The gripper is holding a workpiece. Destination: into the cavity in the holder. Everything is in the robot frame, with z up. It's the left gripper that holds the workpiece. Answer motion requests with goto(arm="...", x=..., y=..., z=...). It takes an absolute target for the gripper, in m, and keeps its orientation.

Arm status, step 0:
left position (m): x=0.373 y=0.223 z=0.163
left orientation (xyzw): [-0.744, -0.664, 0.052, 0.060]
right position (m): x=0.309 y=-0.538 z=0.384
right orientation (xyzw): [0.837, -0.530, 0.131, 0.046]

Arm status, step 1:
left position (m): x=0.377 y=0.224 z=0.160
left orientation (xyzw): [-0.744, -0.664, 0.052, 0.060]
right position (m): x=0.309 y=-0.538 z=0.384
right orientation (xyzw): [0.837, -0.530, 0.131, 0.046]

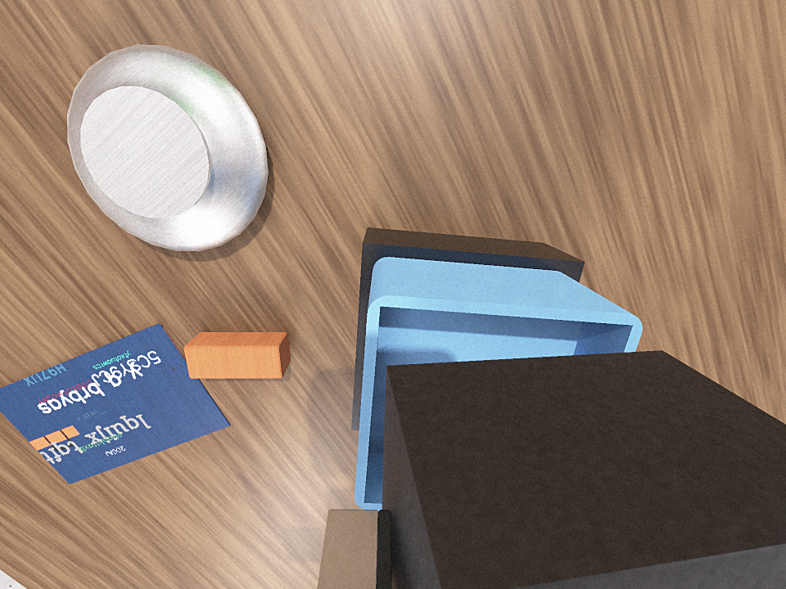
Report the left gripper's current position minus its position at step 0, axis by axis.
x=0.004 y=0.001 z=-0.003

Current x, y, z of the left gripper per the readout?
x=0.377 y=0.224 z=0.160
